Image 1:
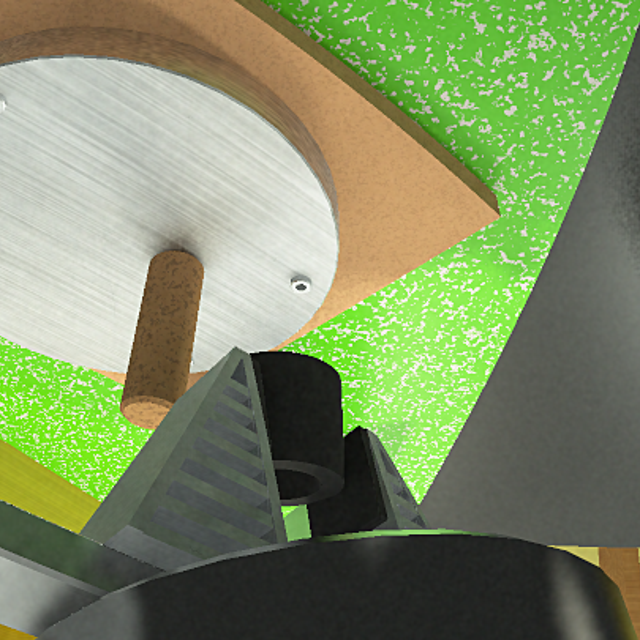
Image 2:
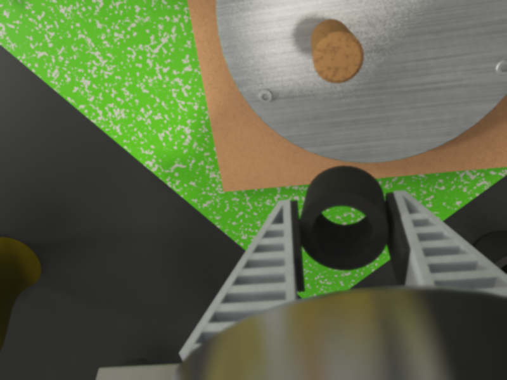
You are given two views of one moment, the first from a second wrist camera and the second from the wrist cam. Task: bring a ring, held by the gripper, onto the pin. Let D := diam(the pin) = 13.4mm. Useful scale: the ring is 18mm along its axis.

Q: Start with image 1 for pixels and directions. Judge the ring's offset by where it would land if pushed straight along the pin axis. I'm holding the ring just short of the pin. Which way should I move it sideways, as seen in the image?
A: Left.

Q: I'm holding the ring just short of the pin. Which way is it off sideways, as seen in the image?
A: Right.

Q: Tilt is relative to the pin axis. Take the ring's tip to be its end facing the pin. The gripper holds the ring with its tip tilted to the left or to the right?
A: The tip is tilted to the left.

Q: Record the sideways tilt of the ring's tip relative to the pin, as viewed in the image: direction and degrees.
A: Left, 4°

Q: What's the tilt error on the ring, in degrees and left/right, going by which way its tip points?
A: 4° left

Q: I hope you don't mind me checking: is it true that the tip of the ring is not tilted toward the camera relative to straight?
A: No

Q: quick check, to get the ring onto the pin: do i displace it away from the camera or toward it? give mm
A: away from the camera, 31 mm

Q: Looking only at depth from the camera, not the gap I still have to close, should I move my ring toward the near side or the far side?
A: Toward the far side.
